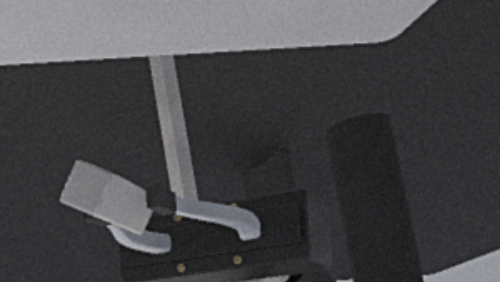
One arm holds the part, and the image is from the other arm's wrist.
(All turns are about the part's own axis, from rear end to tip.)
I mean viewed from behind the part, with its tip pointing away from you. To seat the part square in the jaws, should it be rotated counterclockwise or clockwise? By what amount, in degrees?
clockwise, 29.7 degrees
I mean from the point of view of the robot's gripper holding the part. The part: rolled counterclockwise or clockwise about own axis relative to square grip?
counterclockwise
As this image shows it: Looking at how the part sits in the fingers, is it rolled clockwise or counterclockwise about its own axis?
clockwise
